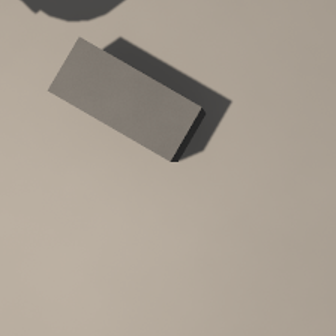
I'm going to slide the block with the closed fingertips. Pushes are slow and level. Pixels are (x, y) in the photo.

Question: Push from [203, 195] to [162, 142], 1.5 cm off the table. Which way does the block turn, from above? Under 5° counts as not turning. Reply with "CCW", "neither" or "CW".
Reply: neither
